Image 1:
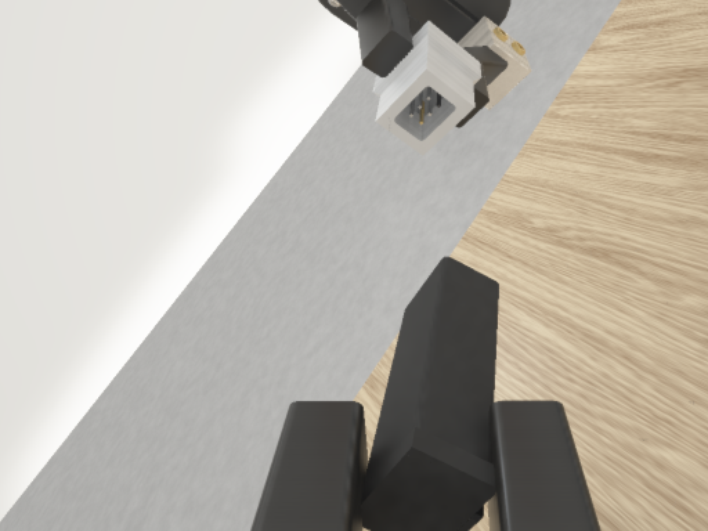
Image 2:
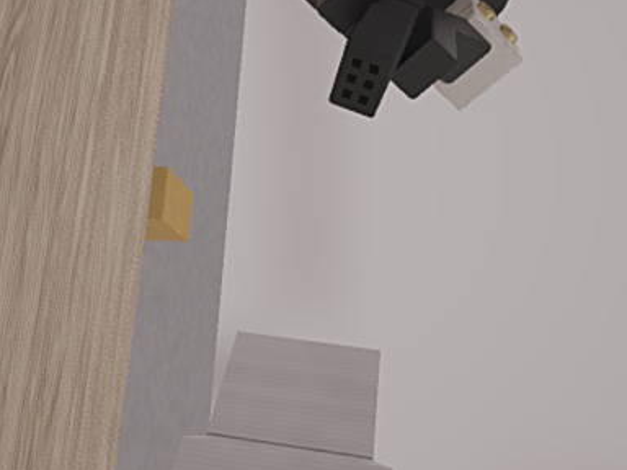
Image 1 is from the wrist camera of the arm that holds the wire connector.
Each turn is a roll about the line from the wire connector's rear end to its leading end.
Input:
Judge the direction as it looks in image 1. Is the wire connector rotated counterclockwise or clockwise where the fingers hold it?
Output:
clockwise
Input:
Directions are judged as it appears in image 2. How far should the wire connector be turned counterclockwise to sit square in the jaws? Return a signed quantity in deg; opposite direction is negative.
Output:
-28
